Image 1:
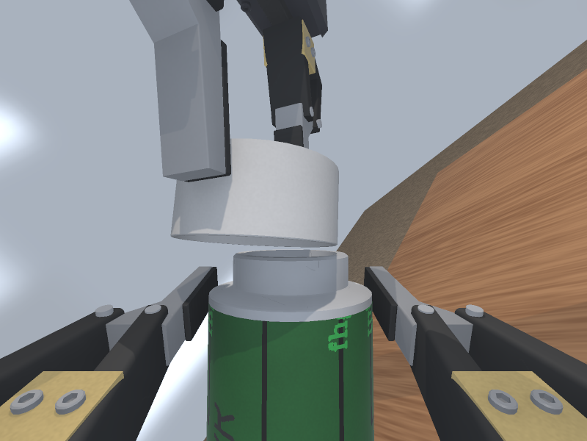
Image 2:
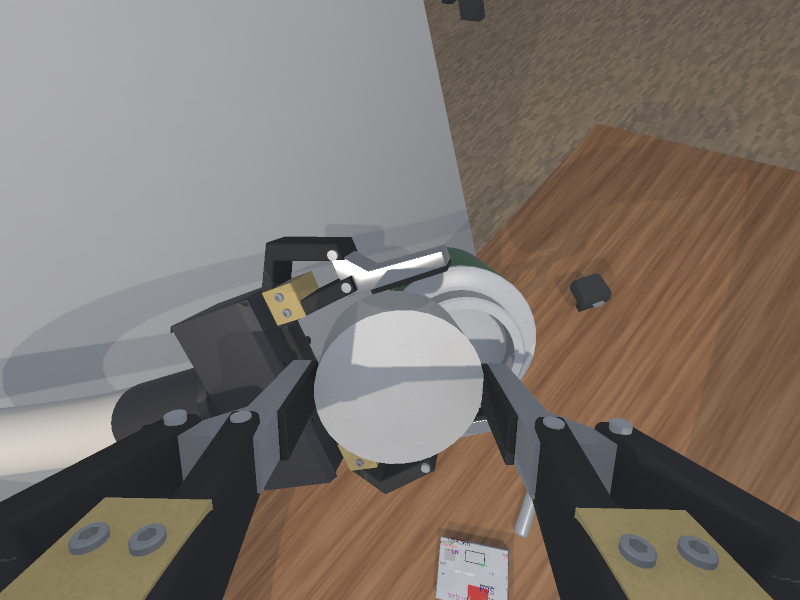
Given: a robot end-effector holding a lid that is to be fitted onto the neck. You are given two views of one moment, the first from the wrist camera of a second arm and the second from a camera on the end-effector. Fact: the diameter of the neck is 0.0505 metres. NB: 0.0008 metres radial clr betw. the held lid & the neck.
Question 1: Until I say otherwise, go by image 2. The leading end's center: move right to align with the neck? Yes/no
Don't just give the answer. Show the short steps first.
Leading end at x=394, y=359, neck at x=464, y=357
Gap along the axis ≈ 5.6 mm
Pushed straight on, it lands at x=395, y=353
Its miss has a component of 67.6 px left
Scale that way ≈ 2.44 px/mm
Offset = 67.6 / 2.44 = 27.7 mm
=> Yes
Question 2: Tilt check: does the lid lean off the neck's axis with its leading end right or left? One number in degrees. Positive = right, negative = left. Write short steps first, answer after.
Leading end at x=394, y=359
20 mm back along its center line: x=399, y=383
If it were straight, that would be at x=393, y=383
The difference has a component of 6.0 px right
At about 2.9 px/mm, that's 6.0 / 2.9 = 2.1 mm
Its tail end leans asin(2.1 / 20) = 6° that way, so its leading end points left
=> -6
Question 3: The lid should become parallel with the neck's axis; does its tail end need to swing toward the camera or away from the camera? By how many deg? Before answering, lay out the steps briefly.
If it were straight, the lid would be seen about 24° from end-on
It's seen about 25° from end-on
Its tail end leans 25 - 24 = 1° away from the camera, so its leading end points toward the camera
=> Toward, 1 deg
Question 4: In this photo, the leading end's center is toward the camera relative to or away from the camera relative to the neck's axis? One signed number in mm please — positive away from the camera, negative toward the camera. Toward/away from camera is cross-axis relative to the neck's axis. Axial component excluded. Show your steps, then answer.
Image 2: leading end at x=394, y=359, neck at x=464, y=357
Image 1: leading end at x=257, y=242, neck at x=290, y=252
Let g be the gap along the axis, d the offset away from image 2's camera, and s the offset to the right in image 2
s ≈ -27.7 mm
In image 2 it looks -8.2 mm out along the axis: 0.43 g + 0.88 d + 0.19 s = -8.2
In image 1 it looks 3.7 mm out along the axis: 1.0 g - 0.02 d + 0.07 s = 3.7
Solving: g = 5.5 mm, d = -6.0 mm
=> -6.0
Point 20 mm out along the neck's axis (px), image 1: x=290, y=208
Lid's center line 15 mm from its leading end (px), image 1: x=259, y=200
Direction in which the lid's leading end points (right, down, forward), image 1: [-0.04, 0.99, -0.14]
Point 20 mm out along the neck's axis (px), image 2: x=472, y=379
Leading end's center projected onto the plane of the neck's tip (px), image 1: x=257, y=258
